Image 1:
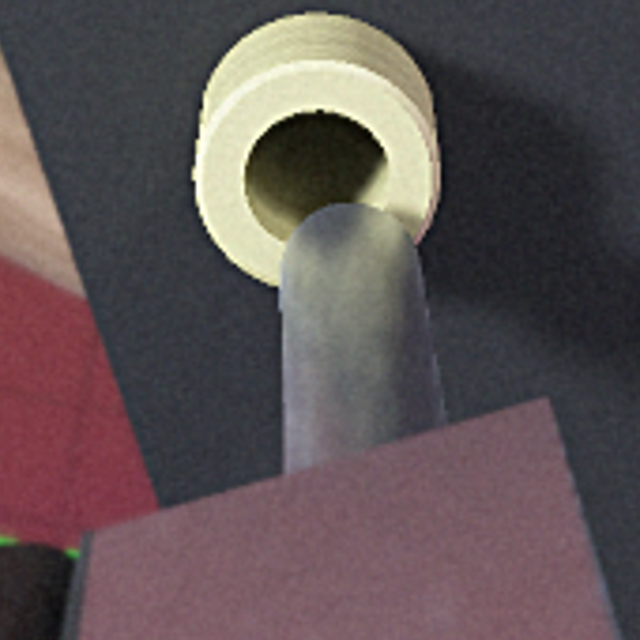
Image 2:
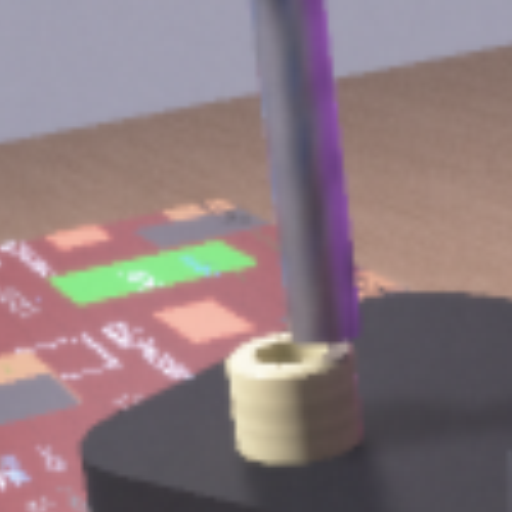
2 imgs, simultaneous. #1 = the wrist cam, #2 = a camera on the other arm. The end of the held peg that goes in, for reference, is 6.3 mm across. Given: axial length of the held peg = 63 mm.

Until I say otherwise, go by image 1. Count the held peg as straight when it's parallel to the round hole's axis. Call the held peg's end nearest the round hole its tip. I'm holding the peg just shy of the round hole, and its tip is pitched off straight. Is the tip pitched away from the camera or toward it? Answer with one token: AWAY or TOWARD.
AWAY
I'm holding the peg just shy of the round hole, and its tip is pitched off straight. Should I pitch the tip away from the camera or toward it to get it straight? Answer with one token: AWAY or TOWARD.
TOWARD
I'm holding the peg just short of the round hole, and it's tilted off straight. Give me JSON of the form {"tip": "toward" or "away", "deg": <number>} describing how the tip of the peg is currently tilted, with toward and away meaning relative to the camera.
{"tip": "away", "deg": 2.1}
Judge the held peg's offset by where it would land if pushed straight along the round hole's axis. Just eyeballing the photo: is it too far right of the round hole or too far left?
It's too far right.
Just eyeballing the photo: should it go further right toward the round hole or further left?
It should go further left.
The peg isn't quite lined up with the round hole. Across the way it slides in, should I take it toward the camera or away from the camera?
toward
